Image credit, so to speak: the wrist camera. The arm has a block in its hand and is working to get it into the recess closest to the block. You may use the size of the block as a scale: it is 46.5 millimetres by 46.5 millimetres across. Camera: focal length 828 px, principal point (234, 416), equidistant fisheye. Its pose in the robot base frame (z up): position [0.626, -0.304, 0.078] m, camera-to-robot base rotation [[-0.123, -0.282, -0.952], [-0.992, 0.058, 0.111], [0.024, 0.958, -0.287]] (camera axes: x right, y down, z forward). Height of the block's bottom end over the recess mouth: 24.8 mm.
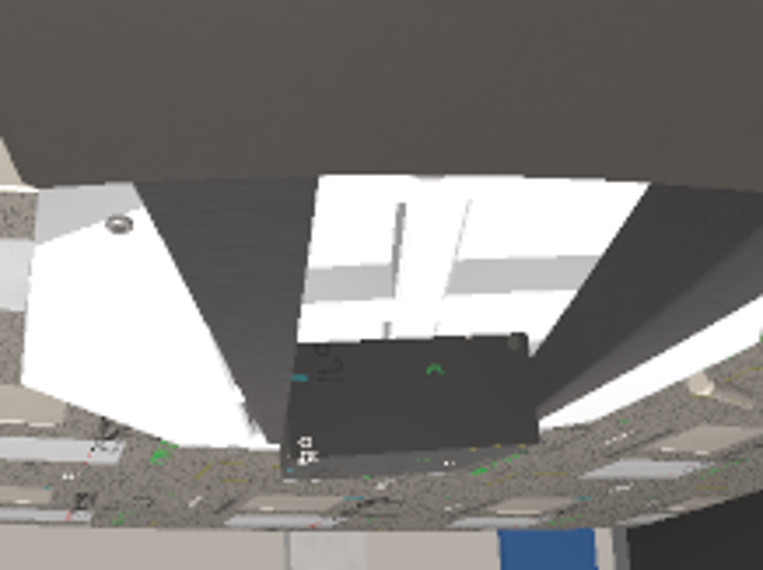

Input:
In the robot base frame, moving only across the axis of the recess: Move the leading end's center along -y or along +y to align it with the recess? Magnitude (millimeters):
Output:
+y, 18.5 mm
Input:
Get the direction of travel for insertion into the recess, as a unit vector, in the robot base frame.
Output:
[0.00, 0.00, -1.00]
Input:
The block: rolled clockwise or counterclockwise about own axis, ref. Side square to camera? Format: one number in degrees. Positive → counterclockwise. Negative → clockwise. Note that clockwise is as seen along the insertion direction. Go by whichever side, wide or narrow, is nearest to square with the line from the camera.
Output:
-10
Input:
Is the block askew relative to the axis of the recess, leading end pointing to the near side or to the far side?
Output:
near side
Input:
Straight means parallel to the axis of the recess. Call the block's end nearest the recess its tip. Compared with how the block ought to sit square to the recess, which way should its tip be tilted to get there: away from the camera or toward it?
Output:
Away from the camera
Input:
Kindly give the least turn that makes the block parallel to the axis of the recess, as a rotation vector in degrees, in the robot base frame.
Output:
[-1, 7, 0]
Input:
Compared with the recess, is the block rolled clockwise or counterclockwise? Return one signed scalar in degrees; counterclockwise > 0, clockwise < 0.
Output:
-5
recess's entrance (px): (295, 266)
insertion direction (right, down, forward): [-0.02, -0.96, 0.29]
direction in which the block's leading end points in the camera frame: [-0.06, -0.98, 0.17]
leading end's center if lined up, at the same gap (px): (301, 371)
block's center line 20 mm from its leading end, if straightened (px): (396, 458)
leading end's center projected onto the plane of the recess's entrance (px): (378, 261)
